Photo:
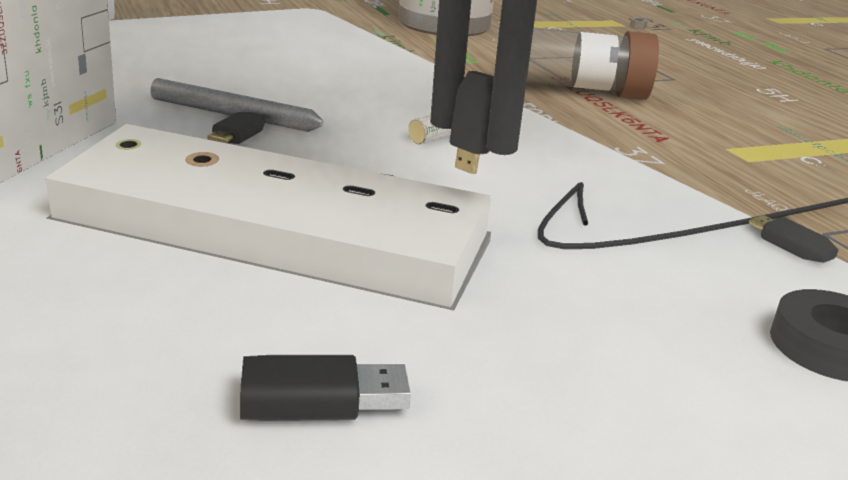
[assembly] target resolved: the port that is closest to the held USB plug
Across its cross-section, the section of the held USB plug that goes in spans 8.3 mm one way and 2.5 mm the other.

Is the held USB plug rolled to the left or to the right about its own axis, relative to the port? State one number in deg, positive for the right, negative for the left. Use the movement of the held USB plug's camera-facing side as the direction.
-28
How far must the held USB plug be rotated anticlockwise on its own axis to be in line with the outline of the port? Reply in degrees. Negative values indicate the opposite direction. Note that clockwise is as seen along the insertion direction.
28
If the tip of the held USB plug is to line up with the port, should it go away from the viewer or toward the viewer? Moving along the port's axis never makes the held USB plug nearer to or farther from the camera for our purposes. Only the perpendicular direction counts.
toward
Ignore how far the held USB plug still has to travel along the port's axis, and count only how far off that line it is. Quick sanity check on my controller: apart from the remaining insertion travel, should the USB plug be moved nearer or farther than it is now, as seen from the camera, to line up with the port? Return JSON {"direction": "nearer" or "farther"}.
{"direction": "nearer"}
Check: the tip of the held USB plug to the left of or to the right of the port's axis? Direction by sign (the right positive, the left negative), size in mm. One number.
6.0
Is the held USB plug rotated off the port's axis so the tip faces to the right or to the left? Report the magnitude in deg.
left, 4°
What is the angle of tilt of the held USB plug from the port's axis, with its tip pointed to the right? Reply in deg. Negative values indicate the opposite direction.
-4
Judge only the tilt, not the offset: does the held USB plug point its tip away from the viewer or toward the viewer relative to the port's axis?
toward
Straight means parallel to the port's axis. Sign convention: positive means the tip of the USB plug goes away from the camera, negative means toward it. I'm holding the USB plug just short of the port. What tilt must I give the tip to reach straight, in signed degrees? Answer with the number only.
11
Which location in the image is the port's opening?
(442, 207)
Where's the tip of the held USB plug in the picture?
(465, 170)
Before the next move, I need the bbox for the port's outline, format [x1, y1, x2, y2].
[428, 203, 456, 211]
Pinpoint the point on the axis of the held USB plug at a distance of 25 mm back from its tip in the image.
(478, 90)
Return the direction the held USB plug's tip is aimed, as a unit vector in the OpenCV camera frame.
[-0.14, 0.93, 0.35]
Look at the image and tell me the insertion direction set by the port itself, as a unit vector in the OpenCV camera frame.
[-0.06, 0.85, 0.52]
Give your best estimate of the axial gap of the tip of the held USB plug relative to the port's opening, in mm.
9.8 mm
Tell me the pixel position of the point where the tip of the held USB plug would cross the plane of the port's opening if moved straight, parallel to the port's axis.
(462, 198)
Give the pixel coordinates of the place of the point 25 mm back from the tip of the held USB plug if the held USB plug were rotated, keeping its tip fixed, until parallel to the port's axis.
(473, 93)
